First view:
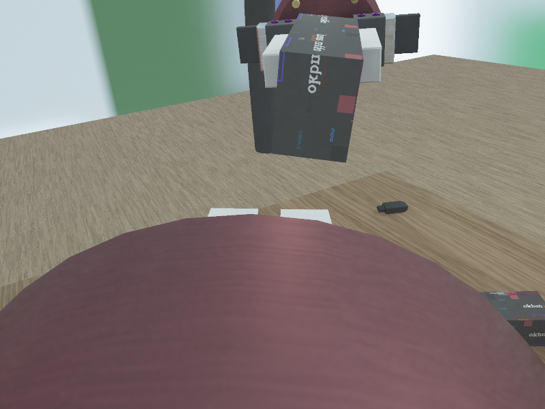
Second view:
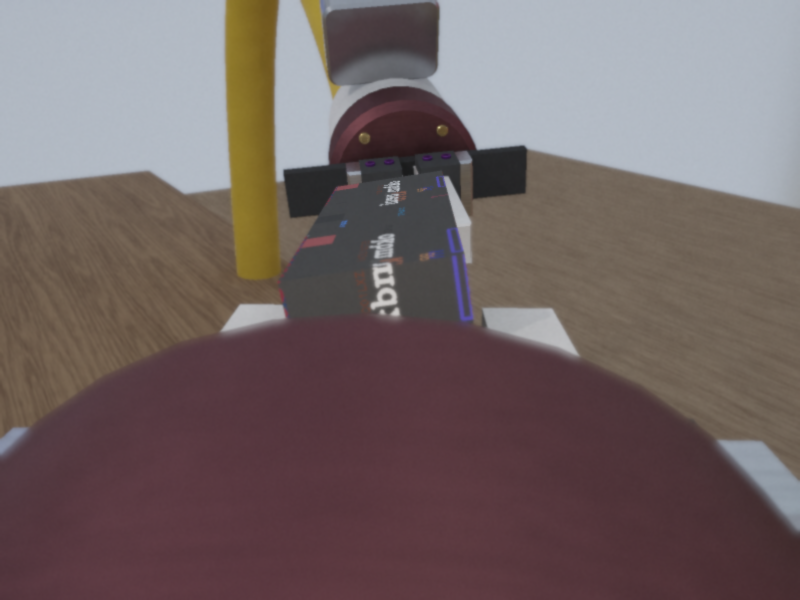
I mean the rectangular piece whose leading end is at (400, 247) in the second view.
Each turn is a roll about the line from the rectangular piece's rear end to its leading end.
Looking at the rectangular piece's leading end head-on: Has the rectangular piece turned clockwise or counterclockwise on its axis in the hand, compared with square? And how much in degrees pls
clockwise, 9.4°
